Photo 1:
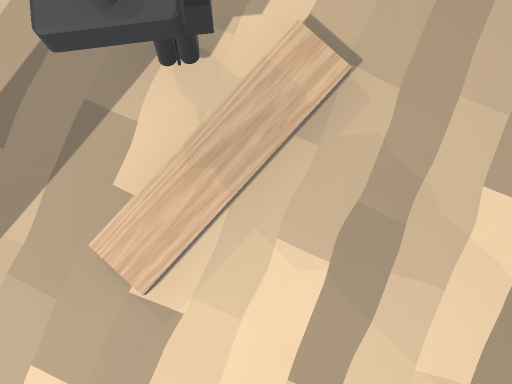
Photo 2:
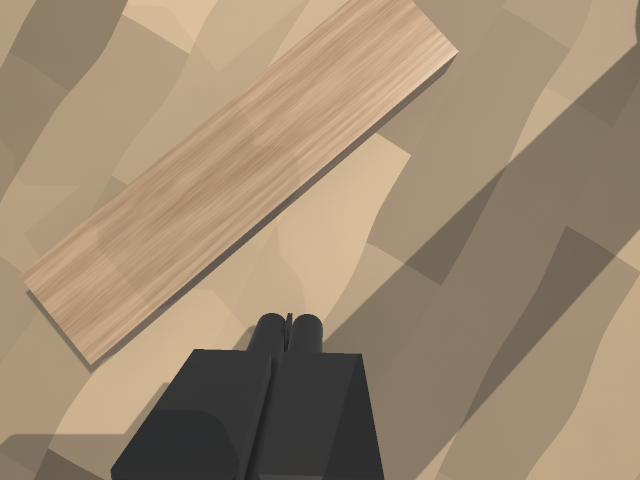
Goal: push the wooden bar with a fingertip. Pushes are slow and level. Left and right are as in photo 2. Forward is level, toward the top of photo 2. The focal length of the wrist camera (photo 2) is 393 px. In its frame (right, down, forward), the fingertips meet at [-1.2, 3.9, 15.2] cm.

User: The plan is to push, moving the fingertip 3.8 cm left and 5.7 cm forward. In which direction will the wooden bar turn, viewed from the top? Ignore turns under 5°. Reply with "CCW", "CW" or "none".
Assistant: CW

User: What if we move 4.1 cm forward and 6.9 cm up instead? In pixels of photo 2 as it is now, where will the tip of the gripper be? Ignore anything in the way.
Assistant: [263, 215]

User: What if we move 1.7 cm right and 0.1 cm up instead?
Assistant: [333, 341]

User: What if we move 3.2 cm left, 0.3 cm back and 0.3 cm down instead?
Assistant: [209, 347]

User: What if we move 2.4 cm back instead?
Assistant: [289, 403]
